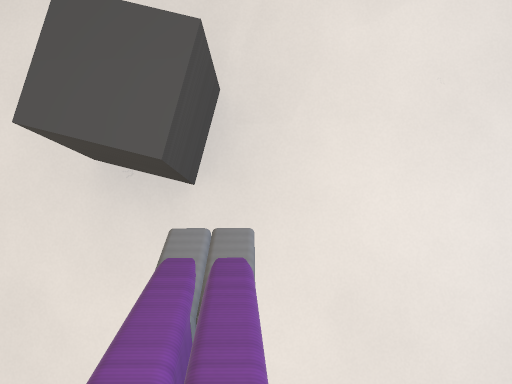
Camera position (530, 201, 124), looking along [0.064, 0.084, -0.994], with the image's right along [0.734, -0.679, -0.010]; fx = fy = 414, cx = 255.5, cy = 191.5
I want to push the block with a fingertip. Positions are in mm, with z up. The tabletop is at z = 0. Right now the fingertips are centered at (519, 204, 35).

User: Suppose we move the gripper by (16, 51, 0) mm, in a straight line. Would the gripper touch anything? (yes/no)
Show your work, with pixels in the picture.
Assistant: Path of the gripper's tip: (213, 259) to (113, 44)
Height above the table: 35 mm to 35 mm
After 16 mm, a finger hits the block at (164, 159).
Answer: yes
